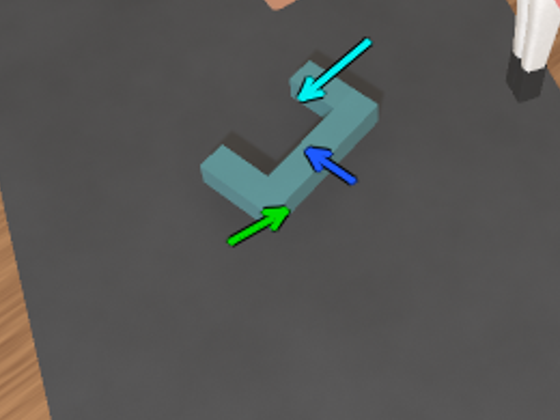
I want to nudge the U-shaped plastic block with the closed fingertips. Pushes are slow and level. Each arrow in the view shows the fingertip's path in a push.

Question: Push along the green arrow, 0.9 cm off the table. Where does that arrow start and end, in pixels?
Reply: From [231, 241] to [284, 211]

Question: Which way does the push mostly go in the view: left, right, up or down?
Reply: right

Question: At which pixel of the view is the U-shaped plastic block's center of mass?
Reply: [300, 148]

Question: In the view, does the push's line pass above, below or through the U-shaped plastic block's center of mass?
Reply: Below it

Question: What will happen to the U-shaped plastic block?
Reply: It slides, and turns counterclockwise by about 10° (seen from above).
